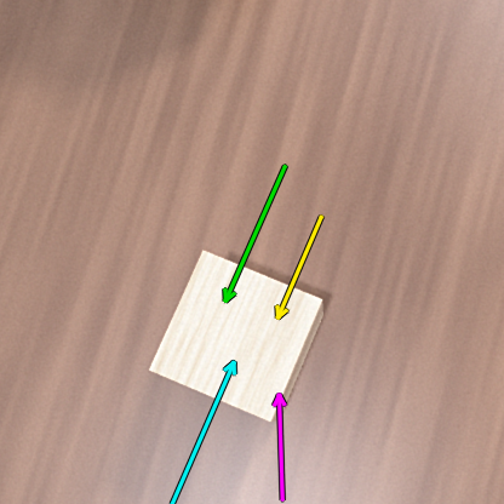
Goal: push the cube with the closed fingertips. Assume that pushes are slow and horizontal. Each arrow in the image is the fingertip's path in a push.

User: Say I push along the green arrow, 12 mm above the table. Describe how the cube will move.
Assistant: It slides, and turns counterclockwise by about 20° (seen from above).
